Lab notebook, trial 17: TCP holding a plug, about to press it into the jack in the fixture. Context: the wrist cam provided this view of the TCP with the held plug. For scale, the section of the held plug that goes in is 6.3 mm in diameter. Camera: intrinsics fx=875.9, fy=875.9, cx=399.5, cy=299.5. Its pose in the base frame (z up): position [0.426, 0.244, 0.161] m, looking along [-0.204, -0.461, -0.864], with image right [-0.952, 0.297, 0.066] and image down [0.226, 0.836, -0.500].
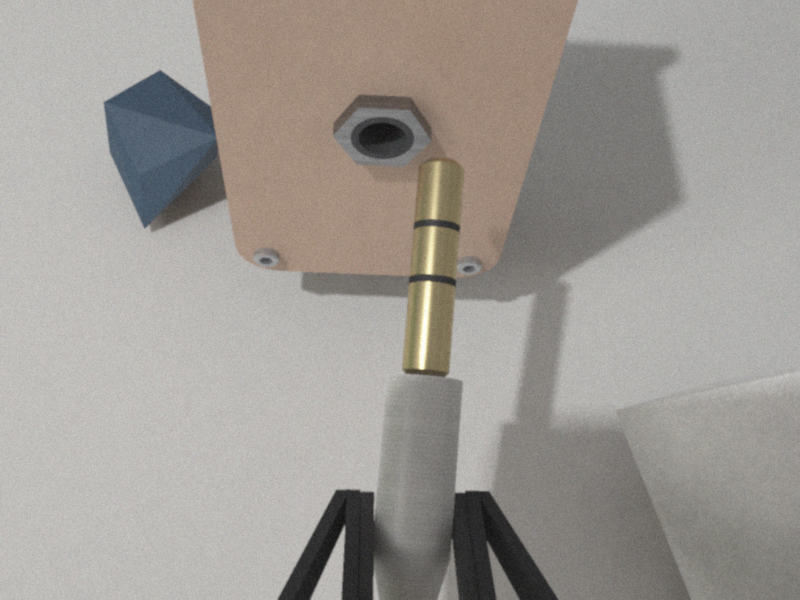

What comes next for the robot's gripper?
Swing the plug's back end 5° right and 20° towards the camera, pivoting on its tip. Move the plug 8.5 mm left and 4.0 mm away from the camera. Then push it straight in.
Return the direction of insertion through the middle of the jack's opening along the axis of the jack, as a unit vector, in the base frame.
[-0.30, -0.95, 0.00]
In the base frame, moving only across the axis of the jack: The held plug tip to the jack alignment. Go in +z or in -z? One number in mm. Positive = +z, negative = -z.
-4.7
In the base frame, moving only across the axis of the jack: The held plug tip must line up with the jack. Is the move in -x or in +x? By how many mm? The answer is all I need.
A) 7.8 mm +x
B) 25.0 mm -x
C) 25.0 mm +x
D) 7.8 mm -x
A
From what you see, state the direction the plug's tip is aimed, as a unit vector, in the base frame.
[-0.34, -0.87, 0.35]
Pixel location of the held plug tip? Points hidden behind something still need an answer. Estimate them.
[442, 162]
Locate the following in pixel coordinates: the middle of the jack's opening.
[382, 138]
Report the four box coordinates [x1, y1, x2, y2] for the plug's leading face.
[426, 157, 458, 167]
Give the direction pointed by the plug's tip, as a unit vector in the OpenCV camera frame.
[0.08, -0.98, 0.17]
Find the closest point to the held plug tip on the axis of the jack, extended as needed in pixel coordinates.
[381, 180]
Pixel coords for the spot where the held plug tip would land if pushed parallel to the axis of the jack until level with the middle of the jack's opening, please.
[441, 119]
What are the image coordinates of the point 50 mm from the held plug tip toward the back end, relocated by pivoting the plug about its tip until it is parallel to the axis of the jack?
[450, 520]
